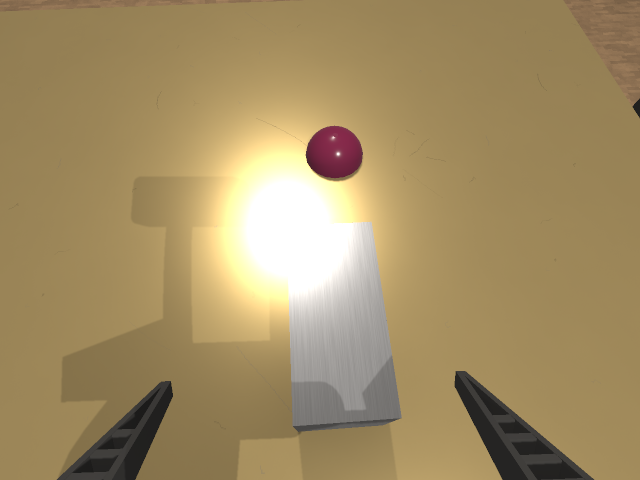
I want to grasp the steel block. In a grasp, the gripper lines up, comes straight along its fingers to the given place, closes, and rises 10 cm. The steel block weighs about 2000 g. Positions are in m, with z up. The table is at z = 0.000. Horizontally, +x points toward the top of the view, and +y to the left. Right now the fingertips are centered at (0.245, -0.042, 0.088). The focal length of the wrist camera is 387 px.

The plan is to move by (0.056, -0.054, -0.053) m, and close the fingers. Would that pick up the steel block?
No.

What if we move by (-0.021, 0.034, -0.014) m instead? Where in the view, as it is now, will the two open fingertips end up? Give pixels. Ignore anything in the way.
(82, 453) and (363, 442)

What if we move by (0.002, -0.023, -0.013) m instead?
(240, 388) and (499, 379)
